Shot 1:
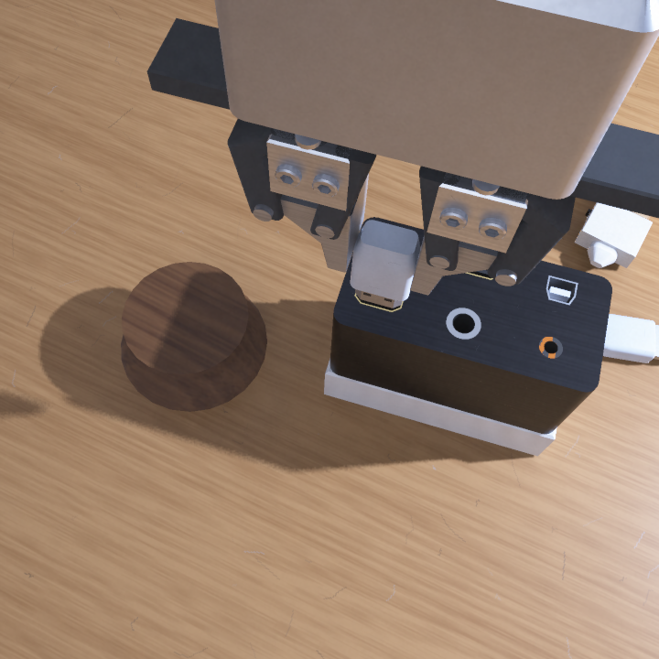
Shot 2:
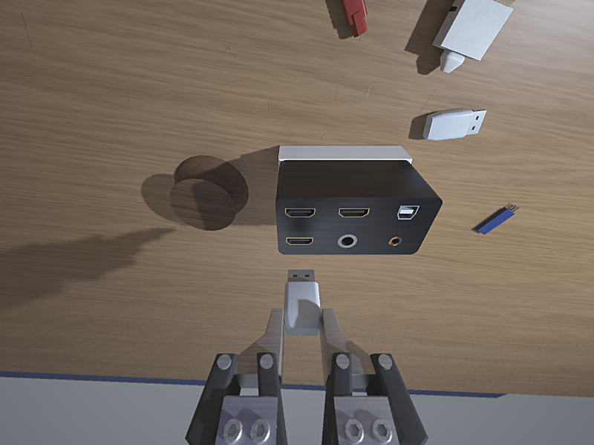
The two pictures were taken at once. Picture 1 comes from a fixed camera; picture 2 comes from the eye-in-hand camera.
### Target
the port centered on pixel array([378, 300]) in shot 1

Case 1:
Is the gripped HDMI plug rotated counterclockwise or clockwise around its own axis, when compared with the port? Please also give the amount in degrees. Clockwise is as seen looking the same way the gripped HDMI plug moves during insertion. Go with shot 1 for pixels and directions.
0°

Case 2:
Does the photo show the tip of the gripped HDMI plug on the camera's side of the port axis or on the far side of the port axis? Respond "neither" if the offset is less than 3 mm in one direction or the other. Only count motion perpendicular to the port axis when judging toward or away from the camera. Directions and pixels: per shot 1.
camera's side

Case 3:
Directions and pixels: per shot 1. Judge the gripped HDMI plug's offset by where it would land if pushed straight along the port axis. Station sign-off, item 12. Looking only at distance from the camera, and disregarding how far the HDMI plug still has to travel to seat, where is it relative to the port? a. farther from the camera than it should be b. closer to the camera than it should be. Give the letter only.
b
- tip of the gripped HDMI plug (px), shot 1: [378, 297]
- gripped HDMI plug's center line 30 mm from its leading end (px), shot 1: [388, 242]
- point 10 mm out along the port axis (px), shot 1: [381, 284]
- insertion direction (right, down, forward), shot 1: [-0.03, 0.43, 0.90]
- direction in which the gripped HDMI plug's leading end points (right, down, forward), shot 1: [-0.03, 0.43, 0.90]
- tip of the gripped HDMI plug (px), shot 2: [300, 272]
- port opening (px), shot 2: [299, 241]
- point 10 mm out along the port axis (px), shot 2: [299, 254]
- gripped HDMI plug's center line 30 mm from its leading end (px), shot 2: [302, 326]
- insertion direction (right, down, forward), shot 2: [0.00, -0.65, 0.76]
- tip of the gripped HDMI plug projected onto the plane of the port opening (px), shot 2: [300, 250]
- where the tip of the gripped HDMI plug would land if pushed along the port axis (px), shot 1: [373, 321]
